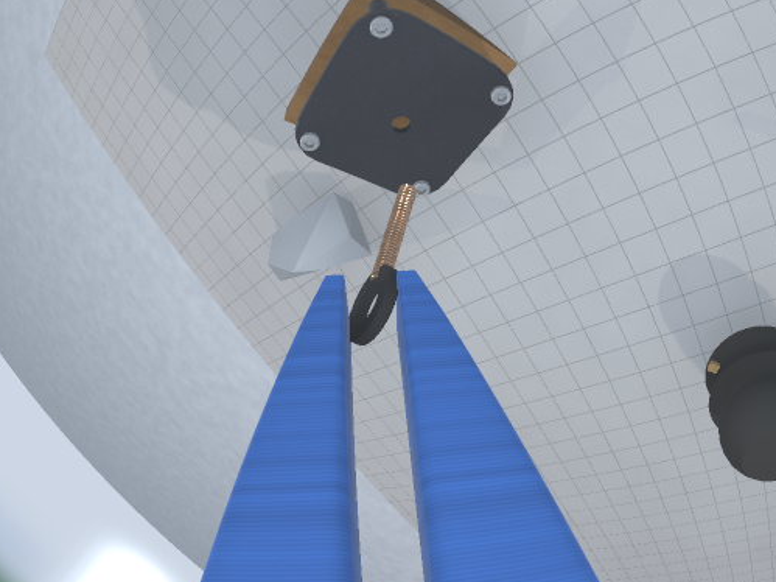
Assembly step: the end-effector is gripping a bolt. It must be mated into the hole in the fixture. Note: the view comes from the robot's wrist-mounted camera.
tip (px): [408, 189]
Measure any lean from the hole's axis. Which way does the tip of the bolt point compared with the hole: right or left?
Right
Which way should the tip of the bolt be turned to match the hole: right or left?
Left
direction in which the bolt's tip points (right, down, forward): [0.23, -0.92, 0.33]
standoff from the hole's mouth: 25.8 mm
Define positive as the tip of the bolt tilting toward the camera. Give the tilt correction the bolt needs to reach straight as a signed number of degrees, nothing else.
-9
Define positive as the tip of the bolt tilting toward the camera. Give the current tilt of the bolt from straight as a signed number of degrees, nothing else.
9
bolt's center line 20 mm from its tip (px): [384, 265]
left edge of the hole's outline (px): [391, 126]
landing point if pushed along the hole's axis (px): [399, 129]
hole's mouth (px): [401, 125]
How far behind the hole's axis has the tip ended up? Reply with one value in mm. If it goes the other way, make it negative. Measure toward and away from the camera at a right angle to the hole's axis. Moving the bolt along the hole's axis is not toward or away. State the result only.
1.3
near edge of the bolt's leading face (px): [406, 183]
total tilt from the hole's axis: 22°
